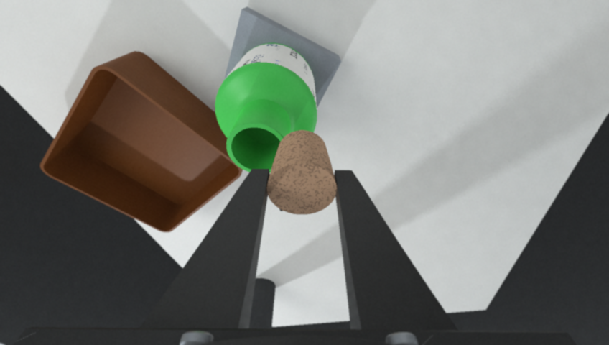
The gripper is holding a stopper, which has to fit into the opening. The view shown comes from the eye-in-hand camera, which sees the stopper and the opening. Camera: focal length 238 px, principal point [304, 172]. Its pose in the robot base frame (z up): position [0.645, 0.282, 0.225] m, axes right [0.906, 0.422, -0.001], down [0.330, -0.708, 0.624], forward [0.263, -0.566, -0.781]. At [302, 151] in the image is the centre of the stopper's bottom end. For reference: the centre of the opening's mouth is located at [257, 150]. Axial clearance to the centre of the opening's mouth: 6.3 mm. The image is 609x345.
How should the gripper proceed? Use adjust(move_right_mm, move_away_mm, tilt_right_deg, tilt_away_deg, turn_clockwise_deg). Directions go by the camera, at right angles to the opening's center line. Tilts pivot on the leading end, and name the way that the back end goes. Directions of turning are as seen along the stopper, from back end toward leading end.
adjust(-22.6, 8.0, 0, 0, 0)

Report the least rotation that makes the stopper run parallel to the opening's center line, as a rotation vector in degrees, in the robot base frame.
[0, 0, 0]

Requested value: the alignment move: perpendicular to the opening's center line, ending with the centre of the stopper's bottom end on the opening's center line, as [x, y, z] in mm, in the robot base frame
[-20.0, -13.3, 0.0]

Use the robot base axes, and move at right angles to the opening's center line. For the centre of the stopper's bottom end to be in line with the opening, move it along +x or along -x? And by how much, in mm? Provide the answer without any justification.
-x, 20.0 mm

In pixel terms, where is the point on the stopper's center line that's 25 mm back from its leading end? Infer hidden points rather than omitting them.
[301, 185]

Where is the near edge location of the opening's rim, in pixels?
[259, 127]

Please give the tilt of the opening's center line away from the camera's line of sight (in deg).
35 degrees

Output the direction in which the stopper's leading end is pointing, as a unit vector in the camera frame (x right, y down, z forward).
[0.00, -0.62, 0.78]

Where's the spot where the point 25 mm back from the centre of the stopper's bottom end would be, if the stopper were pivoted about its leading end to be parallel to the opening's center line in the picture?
[301, 185]
